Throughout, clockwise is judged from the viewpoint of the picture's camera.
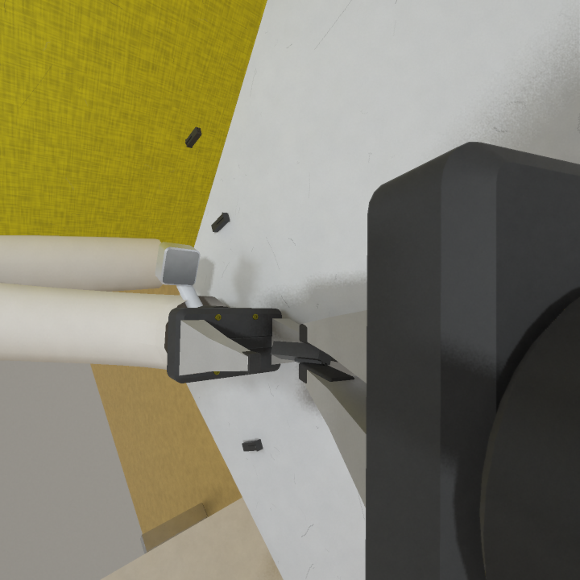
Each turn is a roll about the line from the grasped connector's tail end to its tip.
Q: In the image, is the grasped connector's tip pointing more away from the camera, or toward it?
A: away
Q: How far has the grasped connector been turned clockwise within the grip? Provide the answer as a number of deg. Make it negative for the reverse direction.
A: 25
